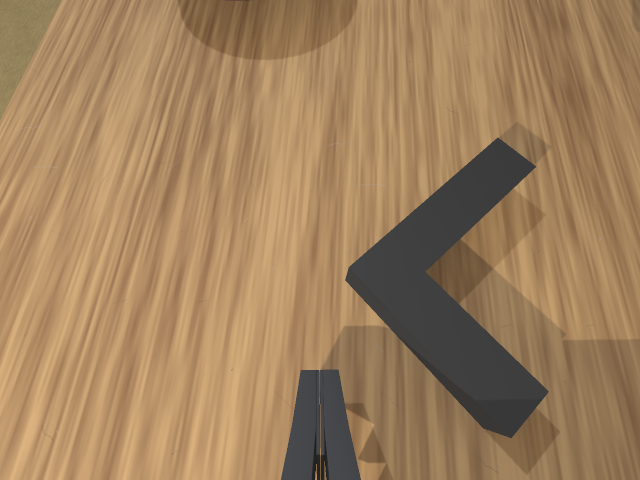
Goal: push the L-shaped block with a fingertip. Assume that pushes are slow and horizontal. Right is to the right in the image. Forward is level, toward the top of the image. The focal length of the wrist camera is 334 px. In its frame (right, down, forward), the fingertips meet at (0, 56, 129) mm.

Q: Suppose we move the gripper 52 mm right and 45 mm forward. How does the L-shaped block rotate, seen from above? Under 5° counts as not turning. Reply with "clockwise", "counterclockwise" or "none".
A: none
